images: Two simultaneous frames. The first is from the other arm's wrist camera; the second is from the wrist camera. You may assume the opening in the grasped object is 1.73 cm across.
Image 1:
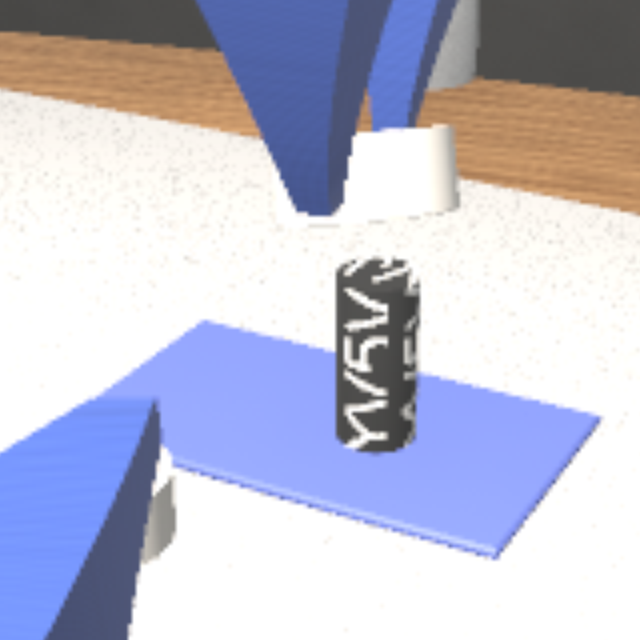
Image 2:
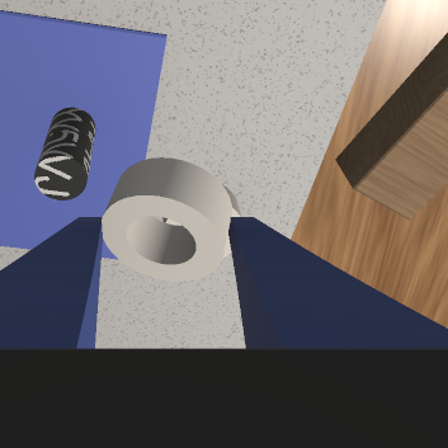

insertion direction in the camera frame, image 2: [0.00, -0.52, 0.85]
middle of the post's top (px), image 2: [60, 178]
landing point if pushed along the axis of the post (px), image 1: [366, 355]
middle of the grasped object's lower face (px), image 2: [173, 202]
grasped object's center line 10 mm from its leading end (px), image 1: [362, 155]
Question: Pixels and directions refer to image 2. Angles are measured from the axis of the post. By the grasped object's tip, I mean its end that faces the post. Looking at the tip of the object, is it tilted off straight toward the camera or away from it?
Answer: Toward
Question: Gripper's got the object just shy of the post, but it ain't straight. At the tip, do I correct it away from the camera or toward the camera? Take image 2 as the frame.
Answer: Away
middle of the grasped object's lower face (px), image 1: [367, 216]
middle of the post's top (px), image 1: [378, 274]
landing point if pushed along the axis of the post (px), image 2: [169, 154]
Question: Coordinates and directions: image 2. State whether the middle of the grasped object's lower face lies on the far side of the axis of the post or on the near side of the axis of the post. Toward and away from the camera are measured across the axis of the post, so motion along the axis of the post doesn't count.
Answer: near side
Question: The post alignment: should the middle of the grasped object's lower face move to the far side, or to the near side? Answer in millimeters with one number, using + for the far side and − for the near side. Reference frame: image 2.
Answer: +12.1
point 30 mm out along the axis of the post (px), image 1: [381, 125]
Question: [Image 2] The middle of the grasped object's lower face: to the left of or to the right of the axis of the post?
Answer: right
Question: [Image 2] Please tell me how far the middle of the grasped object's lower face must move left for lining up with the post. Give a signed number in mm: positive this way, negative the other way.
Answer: +32.1
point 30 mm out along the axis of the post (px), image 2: [45, 239]
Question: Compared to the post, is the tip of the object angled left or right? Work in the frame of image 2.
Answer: Right.
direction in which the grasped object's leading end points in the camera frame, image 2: [0.26, -0.66, 0.71]
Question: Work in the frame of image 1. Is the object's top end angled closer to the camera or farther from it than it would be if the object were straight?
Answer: It's angled farther from the camera.
